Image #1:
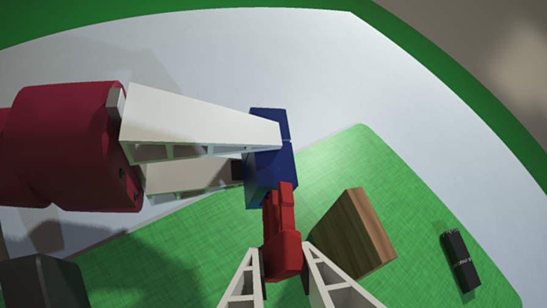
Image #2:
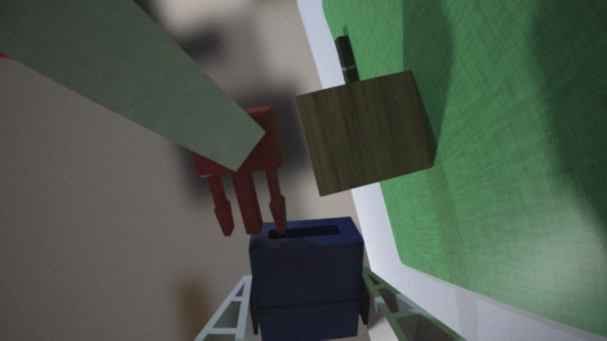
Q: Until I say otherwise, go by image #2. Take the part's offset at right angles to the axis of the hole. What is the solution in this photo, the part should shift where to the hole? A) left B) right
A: B
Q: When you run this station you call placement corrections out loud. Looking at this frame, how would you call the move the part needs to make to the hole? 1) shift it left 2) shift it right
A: 2
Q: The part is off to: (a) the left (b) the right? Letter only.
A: a
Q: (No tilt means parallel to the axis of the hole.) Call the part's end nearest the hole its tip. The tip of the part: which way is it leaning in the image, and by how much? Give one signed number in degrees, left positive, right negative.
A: -6.8°
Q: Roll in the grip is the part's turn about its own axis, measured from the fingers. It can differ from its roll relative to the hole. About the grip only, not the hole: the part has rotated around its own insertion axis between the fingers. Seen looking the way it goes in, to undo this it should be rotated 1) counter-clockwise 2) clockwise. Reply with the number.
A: 1
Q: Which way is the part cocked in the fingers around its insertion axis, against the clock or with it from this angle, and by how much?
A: With the clock, 22.3°
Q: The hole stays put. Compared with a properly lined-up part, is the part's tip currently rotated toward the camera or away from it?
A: The tip is rotated 6.2° away from the camera.
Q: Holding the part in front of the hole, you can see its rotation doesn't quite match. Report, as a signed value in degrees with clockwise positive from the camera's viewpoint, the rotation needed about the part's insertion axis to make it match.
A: -9.8 degrees
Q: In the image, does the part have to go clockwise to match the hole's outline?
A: No.
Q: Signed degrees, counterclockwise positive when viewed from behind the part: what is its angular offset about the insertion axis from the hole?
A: -9.8
